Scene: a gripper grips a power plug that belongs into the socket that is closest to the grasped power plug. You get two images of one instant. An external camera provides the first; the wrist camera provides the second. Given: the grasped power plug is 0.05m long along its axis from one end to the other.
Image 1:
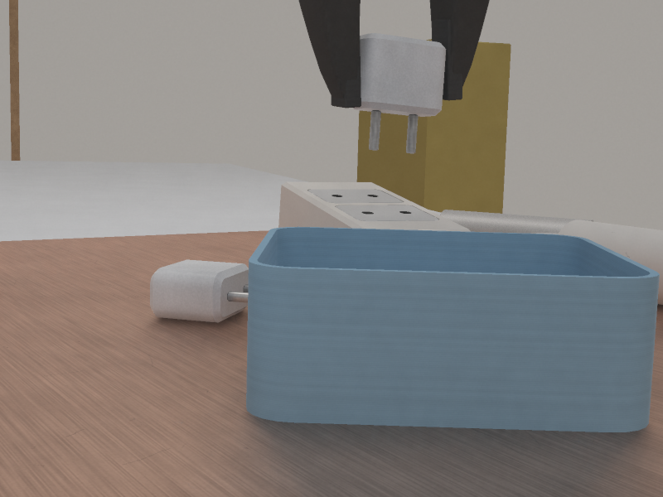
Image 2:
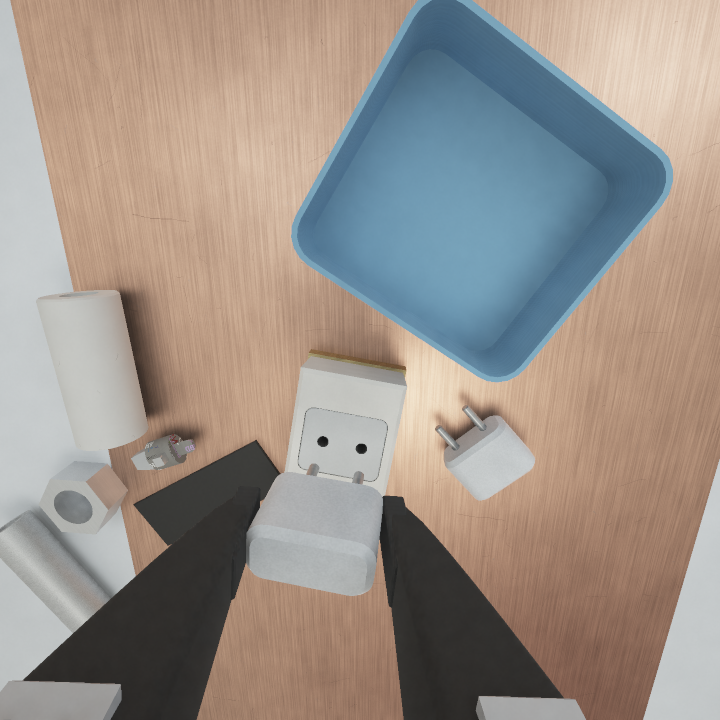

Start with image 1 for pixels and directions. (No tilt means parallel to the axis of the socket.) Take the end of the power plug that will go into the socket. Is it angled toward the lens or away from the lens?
Toward the lens

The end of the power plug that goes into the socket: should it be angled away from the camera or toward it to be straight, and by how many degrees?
Away from the camera, 11°
